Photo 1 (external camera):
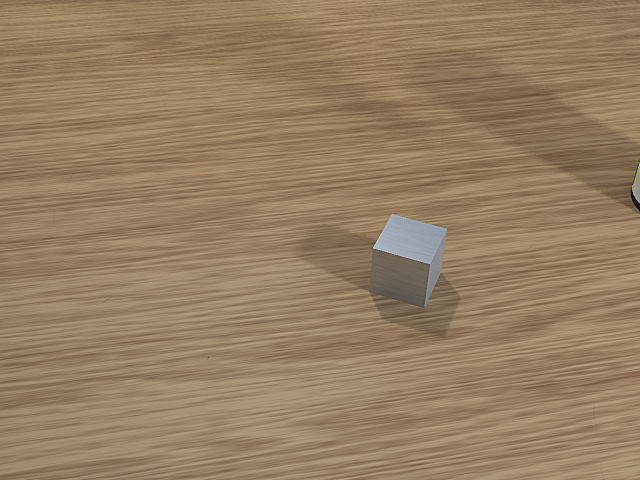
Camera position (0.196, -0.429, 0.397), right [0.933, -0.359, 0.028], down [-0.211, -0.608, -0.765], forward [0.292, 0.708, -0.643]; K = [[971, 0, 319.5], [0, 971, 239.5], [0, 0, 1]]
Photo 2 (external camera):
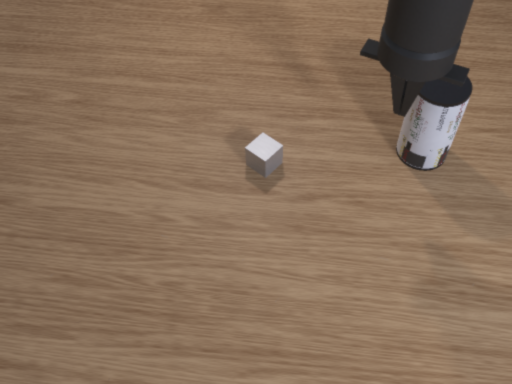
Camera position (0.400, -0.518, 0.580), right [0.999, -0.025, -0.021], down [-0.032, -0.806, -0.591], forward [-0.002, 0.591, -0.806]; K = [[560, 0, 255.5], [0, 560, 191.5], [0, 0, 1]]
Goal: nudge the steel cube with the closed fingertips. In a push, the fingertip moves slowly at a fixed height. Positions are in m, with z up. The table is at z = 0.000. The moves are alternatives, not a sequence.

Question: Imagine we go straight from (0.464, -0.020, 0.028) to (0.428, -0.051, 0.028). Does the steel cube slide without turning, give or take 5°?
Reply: No

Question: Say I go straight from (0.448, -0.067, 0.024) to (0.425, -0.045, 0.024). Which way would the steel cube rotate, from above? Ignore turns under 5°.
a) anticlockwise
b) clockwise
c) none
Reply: a

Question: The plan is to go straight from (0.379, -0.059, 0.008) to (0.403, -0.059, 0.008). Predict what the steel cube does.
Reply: It slides, and turns counterclockwise by about 15° (seen from above).

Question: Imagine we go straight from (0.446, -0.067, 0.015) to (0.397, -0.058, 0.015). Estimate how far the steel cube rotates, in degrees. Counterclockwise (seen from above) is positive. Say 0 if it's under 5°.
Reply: -41

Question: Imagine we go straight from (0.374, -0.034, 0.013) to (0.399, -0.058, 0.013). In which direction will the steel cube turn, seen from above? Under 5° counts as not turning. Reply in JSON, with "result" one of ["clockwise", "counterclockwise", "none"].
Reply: {"result": "counterclockwise"}

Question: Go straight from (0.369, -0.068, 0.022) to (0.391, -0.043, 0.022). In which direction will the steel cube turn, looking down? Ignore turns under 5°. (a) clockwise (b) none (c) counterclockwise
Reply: a

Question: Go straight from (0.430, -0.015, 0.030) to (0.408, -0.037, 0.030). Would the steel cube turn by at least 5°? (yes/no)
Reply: yes
